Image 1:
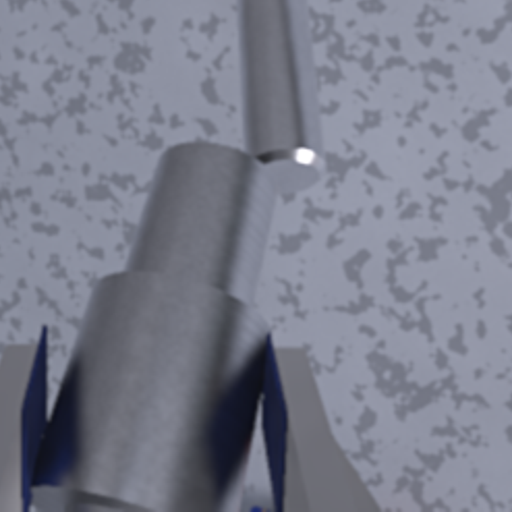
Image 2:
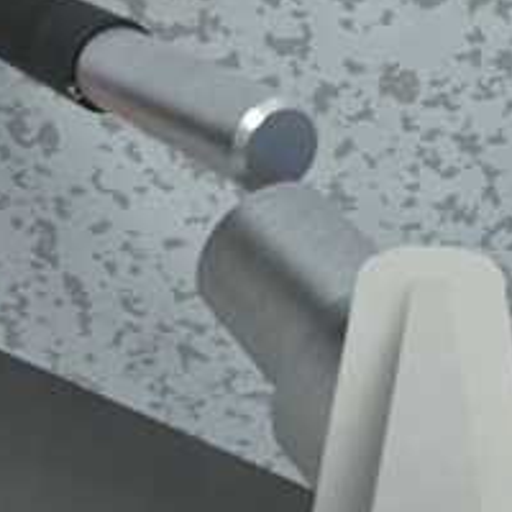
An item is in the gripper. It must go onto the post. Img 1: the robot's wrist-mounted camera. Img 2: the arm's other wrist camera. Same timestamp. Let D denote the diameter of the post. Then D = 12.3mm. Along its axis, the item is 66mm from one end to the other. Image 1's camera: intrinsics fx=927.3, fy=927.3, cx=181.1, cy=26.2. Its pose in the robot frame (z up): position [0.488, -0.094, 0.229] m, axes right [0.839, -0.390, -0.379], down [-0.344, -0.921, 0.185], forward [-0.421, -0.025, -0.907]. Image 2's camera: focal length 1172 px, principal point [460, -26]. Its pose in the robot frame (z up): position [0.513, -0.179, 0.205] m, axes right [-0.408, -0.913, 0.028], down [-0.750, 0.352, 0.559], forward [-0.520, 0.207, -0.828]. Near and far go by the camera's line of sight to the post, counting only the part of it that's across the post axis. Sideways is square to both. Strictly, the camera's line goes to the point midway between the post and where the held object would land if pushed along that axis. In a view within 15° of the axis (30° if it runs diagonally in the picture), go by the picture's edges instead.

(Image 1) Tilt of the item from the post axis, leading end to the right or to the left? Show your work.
Leading end at [217, 176]
30 mm back along its center line: [164, 379]
If it were straight, that would be at [223, 387]
The difference has a component of 58.6 px to the left
At about 8.02 px/mm, that's 58.6 / 8.02 = 7.3 mm
Its tail end leans asin(7.3 / 30) = 14° that way, so its leading end points to the right
Answer: Right

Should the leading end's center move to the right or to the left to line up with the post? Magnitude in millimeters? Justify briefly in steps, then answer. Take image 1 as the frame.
Leading end at [217, 176], post at [286, 177]
Gap along the axis ≈ 2.3 mm
Pushed straight on, it lands at [217, 162]
Its miss has a component of 67.7 px to the left
Scale that way ≈ 6.78 px/mm
Offset = 67.7 / 6.78 = 10.0 mm
Answer: Right, 10.0 mm

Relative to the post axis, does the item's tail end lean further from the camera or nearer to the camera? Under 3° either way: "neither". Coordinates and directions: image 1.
neither

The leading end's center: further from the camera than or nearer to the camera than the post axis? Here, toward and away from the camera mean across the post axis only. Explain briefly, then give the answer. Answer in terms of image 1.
Image 1: leading end at [217, 176], post at [286, 177]
Image 2: leading end at [264, 247], post at [282, 149]
Let g be the gap along the axis, d the offset away from image 1's camera, and s the offset to the right in image 1
s ≈ -10.0 mm
In image 1 it looks -0.7 mm out along the axis: 0.87 g + 0.5 d + 0.02 s = -0.7
In image 2 it looks 10.9 mm across the axis (down is positive): -0.64 d - 0.77 s = 10.9
Solving: g = 2.3 mm, d = -5.0 mm
Answer: Nearer
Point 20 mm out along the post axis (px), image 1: [296, 306]
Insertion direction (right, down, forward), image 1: [0.00, -0.77, 0.63]
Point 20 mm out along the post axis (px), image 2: [385, 200]
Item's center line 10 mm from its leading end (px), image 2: [311, 297]
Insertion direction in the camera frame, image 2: [-0.65, -0.16, 0.74]
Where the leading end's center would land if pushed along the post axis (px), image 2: [254, 241]
